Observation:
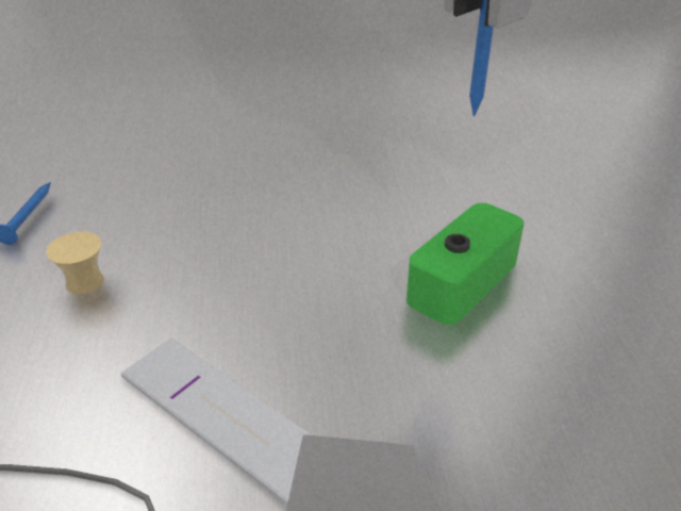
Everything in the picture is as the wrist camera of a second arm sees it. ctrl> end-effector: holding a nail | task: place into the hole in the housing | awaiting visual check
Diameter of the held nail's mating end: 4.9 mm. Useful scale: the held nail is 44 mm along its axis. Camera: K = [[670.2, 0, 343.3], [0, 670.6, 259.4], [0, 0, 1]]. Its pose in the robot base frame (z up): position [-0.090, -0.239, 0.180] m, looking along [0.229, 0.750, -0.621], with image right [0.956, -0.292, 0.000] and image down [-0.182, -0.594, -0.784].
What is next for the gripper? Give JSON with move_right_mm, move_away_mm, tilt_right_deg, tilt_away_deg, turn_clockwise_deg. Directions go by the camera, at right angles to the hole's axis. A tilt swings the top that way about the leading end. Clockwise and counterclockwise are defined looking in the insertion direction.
{"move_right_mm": 0.1, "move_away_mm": 0.1, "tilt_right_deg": 0, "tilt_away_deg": 0, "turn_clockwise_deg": 0}
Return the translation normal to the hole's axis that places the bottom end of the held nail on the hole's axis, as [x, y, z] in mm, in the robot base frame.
[0.1, 0.1, 0.0]
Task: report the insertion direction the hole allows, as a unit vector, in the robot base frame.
[0.00, 0.00, -1.00]
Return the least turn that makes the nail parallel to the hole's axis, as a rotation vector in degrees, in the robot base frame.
[0, 0, 0]
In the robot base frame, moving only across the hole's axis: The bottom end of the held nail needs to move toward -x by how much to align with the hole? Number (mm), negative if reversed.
-0.1
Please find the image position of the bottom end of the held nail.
[473, 116]
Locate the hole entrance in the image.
[457, 240]
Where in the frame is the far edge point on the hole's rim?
[458, 235]
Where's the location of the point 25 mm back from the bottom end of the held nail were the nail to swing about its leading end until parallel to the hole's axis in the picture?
[483, 43]
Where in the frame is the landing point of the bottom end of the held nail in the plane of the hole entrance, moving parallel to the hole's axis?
[457, 240]
